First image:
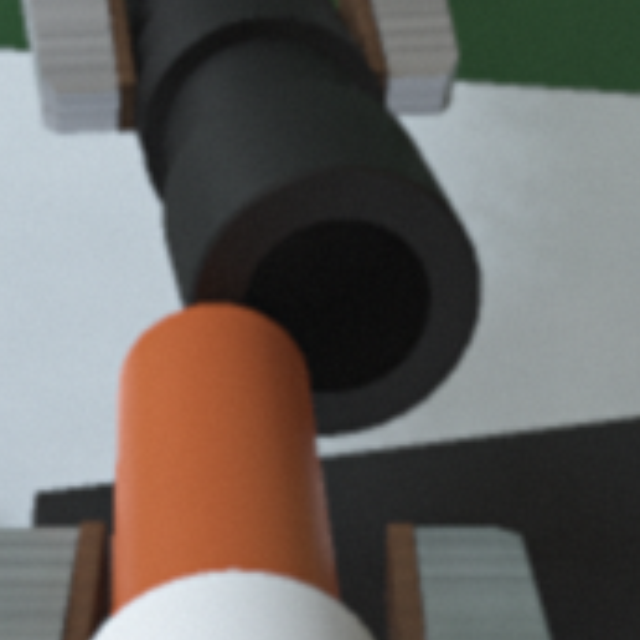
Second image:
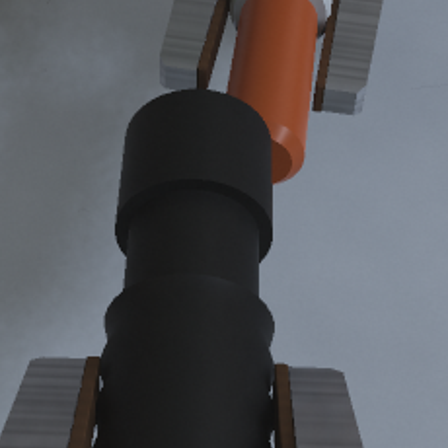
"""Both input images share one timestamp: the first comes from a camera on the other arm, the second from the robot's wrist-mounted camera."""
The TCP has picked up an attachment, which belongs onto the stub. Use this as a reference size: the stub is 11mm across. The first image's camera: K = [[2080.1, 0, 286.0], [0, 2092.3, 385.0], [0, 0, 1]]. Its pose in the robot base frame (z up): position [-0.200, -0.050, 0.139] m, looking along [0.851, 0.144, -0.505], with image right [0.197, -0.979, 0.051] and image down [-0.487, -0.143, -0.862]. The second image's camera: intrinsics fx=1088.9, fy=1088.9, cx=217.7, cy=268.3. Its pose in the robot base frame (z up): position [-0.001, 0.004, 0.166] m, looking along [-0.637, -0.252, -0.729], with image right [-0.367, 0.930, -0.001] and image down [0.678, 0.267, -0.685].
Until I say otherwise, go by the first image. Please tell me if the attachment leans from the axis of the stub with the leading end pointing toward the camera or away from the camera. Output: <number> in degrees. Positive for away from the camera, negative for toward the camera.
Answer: -0.2
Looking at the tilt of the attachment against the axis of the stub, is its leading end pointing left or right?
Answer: right
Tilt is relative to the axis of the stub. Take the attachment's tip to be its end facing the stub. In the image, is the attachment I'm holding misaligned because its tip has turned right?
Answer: Yes
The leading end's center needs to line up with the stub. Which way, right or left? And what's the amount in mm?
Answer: left, 8 mm
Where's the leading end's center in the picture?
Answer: [337, 307]
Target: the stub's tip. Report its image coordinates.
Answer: [212, 378]
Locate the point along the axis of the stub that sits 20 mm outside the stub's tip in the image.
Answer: [204, 235]
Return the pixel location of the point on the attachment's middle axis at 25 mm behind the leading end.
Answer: [272, 152]
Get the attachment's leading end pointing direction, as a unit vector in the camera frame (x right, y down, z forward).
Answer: [0.16, 0.46, -0.87]
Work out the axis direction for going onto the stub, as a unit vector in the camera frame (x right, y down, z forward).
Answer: [0.06, 0.48, -0.88]
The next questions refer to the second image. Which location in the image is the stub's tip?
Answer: [259, 161]
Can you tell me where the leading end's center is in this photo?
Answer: [198, 143]
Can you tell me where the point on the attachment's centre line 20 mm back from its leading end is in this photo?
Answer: [192, 271]
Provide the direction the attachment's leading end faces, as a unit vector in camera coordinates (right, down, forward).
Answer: [0.02, -0.76, 0.64]
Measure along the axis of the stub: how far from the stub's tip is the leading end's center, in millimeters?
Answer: 2 mm
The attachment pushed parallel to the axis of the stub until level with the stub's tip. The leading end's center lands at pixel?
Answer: [200, 133]
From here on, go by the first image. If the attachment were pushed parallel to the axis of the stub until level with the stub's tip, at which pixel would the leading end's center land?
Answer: [339, 321]
